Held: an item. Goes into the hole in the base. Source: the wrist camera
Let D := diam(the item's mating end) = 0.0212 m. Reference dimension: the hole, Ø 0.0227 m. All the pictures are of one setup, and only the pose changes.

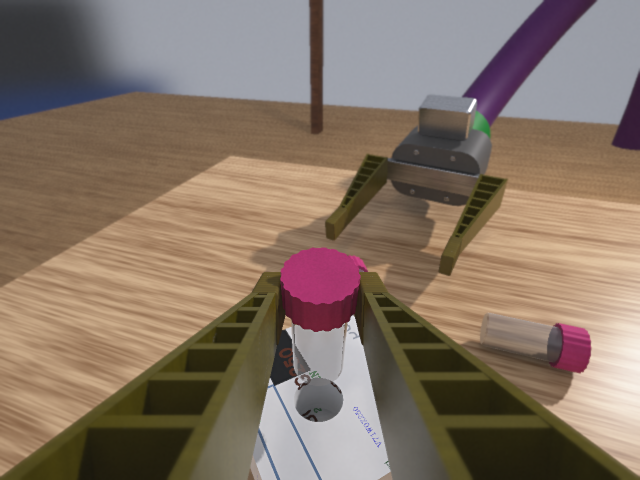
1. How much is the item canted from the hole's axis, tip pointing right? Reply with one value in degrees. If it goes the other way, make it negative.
-1
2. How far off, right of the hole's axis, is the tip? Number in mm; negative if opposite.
0.0
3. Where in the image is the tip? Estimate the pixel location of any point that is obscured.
[318, 363]

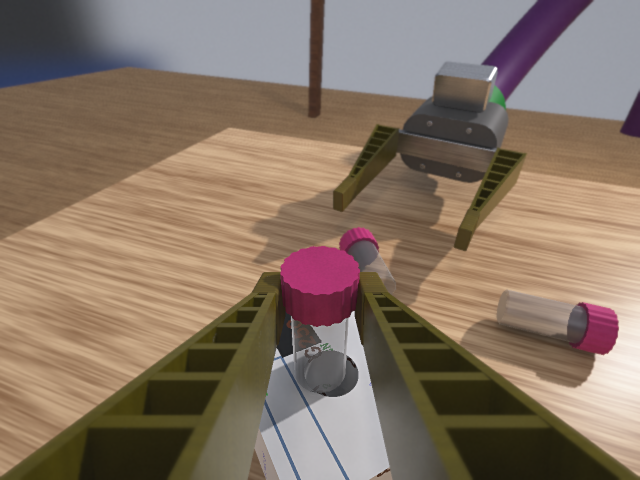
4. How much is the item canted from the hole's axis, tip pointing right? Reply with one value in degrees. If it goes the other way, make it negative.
2
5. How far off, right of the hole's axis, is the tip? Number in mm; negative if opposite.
-4.8
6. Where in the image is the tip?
[319, 371]

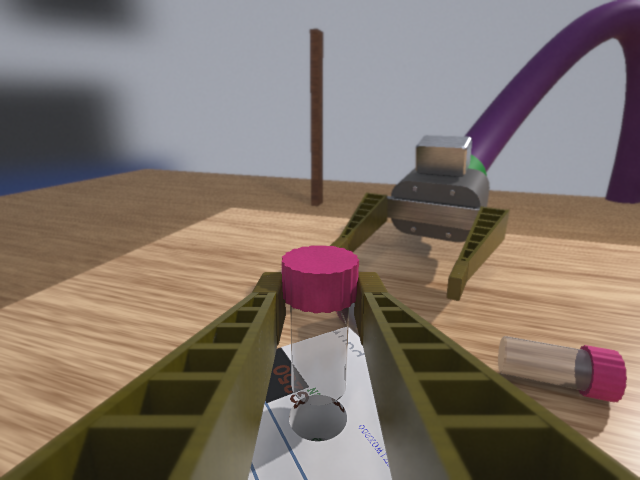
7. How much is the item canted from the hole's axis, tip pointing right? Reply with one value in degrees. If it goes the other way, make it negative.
-1
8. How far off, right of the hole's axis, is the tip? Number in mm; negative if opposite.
0.4
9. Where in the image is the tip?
[318, 386]

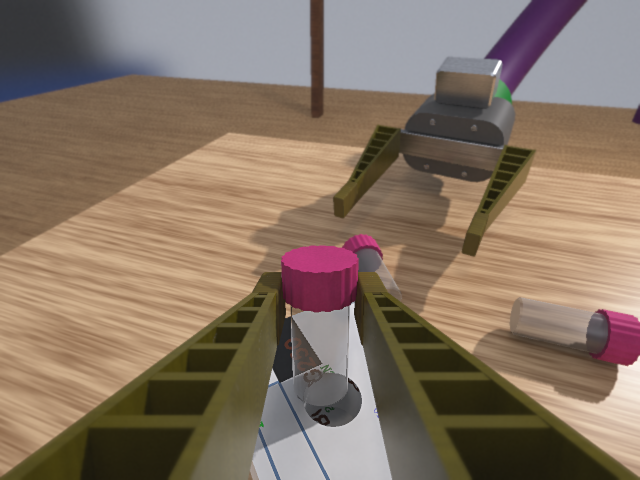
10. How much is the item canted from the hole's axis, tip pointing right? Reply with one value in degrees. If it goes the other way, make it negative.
1
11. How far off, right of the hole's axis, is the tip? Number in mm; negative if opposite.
-4.6
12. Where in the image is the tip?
[320, 387]

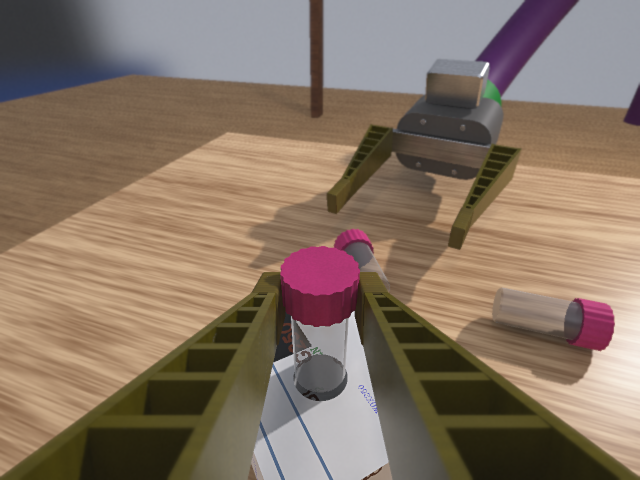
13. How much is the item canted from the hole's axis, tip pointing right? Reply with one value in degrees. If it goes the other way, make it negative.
0
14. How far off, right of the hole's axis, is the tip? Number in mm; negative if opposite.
-0.2
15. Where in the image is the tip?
[320, 370]

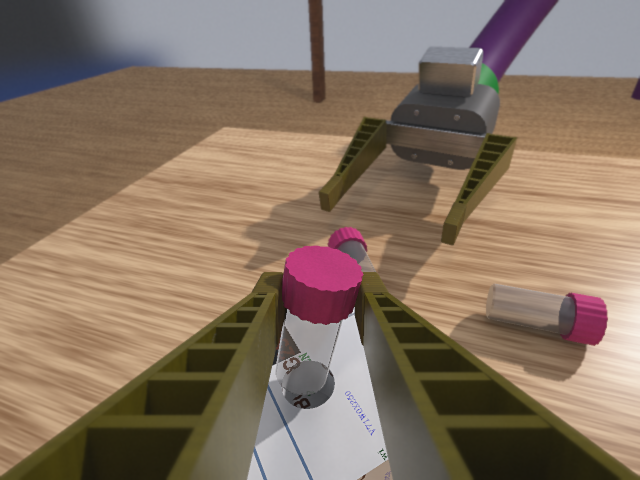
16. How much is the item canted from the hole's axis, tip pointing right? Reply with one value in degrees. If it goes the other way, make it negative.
-13
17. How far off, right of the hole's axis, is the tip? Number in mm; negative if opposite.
-2.5
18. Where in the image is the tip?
[300, 374]

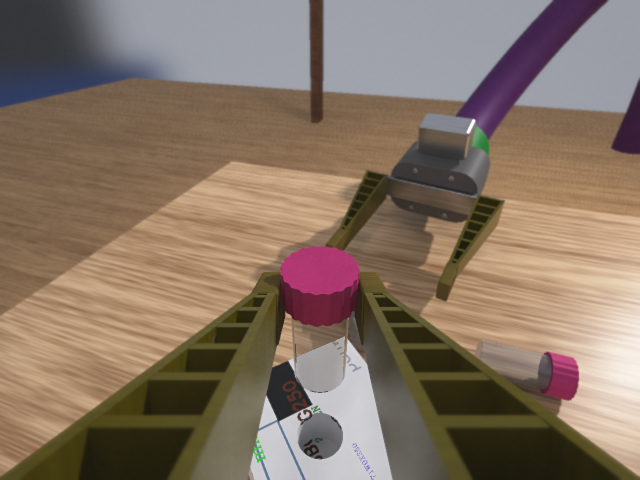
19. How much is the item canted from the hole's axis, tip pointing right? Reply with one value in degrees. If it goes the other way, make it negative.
0
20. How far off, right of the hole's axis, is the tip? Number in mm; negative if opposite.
0.0
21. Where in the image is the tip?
[319, 371]

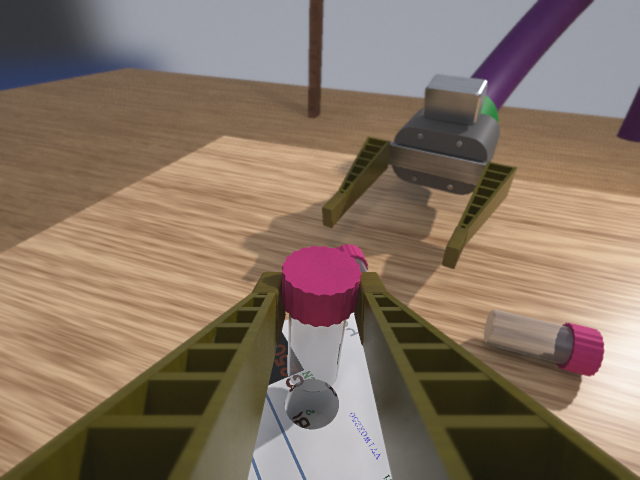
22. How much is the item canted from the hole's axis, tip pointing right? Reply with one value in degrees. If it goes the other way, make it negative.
-2
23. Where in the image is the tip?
[312, 370]
